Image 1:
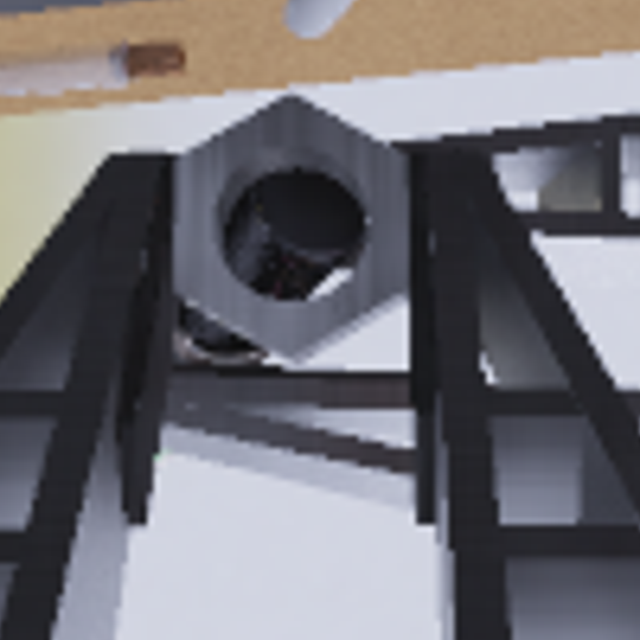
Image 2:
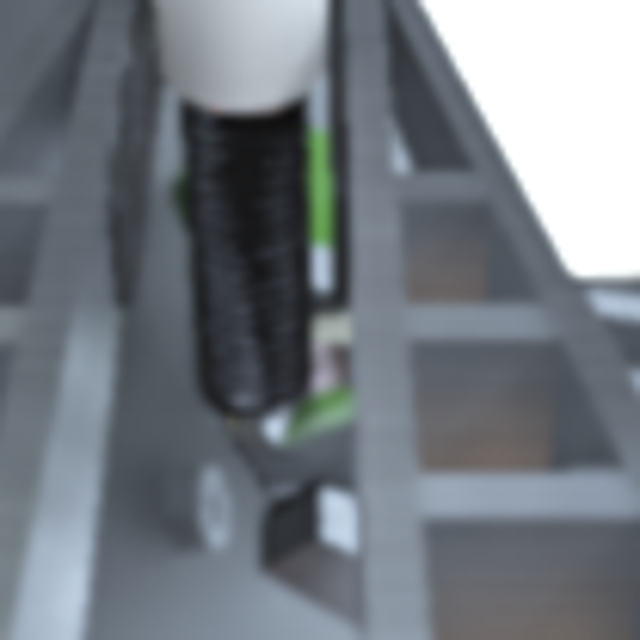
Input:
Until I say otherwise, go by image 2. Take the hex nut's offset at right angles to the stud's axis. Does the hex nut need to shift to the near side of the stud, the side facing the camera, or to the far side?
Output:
near
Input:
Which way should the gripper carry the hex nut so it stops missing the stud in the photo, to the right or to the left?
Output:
It should carry it to the left.
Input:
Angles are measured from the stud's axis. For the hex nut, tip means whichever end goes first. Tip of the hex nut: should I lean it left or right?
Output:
Right.
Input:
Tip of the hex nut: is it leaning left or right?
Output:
Left.
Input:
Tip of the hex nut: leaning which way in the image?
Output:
Left
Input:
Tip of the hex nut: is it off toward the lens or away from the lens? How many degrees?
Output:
Toward the lens, 17.5°
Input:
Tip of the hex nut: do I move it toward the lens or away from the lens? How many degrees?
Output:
Away from the lens, 17.5°
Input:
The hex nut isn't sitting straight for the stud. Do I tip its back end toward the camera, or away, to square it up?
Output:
Toward
